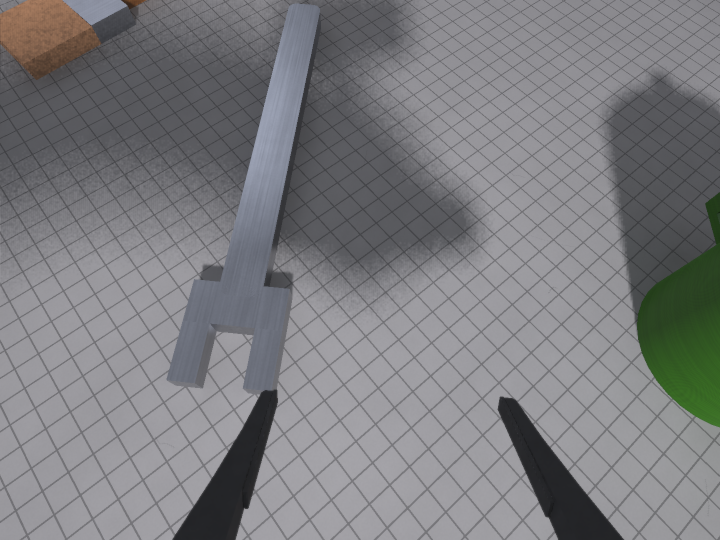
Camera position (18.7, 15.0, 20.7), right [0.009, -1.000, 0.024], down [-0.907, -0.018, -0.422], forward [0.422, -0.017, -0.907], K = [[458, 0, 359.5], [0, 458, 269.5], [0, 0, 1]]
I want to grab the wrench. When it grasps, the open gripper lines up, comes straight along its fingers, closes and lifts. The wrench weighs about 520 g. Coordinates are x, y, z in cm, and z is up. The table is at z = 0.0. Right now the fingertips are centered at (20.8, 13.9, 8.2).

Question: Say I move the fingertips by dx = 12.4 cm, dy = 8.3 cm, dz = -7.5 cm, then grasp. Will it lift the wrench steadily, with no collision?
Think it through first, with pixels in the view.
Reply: Open fingertips: (159, 177) and (272, 181)
Their height above the table: 0.7 cm
Way in: a finger hits the wrench at (269, 188).
Answer: No
